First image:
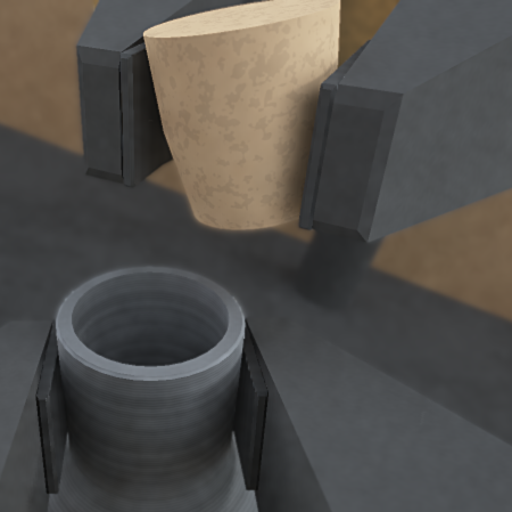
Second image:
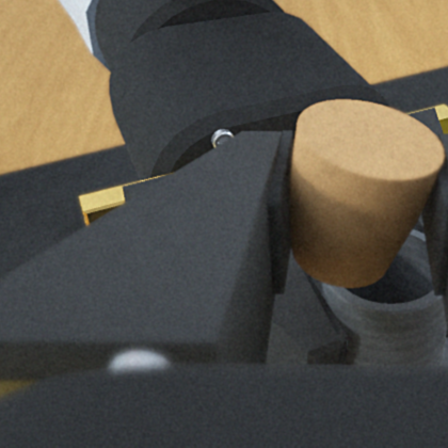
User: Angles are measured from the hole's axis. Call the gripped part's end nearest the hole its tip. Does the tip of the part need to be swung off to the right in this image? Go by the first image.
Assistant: No.

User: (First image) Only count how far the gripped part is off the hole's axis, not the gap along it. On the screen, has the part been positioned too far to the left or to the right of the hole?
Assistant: It has been positioned too far to the right.

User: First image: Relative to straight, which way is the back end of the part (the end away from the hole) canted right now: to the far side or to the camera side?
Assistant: Far side

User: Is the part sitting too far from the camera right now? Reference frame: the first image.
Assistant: Yes

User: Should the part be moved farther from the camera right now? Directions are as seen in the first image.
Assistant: No

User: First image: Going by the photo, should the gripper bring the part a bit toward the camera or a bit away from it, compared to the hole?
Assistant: A bit toward the camera, 7.9 mm.
